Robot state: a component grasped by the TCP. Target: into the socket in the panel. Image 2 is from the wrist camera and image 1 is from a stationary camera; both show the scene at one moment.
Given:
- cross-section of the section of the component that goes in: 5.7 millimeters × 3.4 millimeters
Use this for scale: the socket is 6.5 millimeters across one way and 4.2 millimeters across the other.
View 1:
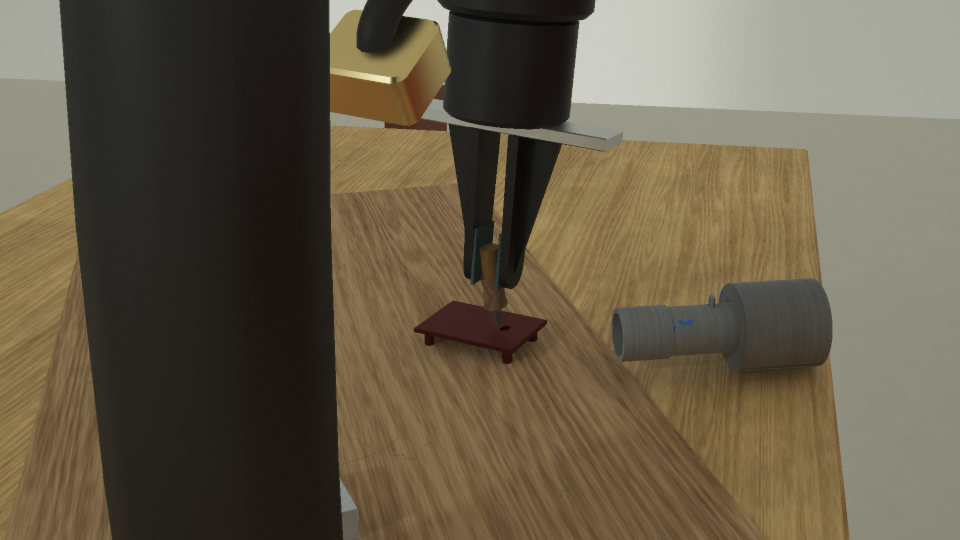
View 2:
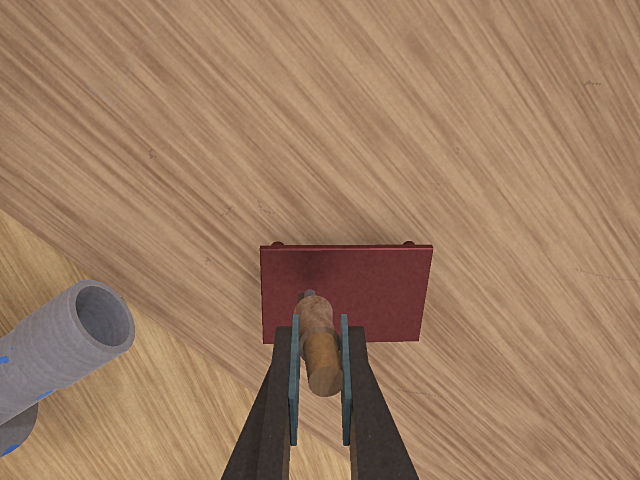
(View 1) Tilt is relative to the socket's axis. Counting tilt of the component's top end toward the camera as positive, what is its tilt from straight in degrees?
3°
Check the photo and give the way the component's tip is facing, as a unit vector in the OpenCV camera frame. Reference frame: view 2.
[-0.12, -0.42, 0.90]
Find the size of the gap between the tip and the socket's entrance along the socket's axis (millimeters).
4.5
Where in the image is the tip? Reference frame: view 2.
[309, 296]
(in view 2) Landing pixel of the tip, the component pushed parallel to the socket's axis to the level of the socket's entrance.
[309, 288]
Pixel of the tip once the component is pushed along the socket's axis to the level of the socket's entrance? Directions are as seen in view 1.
[497, 331]
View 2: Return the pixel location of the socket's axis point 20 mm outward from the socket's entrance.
[305, 339]
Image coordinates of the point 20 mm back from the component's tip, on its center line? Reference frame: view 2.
[316, 332]
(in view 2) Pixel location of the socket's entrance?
[303, 300]
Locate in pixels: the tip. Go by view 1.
[497, 323]
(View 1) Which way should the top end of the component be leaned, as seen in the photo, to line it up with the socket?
Right
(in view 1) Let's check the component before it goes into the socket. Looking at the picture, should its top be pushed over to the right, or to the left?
Right
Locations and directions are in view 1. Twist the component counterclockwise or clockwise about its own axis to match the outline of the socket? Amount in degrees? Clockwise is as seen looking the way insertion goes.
2° clockwise
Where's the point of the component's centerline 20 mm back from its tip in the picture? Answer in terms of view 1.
[493, 287]
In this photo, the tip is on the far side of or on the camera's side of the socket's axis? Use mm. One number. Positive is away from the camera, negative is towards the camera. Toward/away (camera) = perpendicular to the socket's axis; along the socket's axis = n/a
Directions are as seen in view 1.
-3.3
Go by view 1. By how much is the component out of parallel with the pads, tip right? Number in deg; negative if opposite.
7
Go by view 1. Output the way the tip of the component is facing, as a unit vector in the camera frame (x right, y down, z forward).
[0.11, 0.91, 0.41]
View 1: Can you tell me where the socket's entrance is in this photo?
[505, 328]
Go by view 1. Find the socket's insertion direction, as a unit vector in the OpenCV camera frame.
[0.01, 0.93, 0.37]
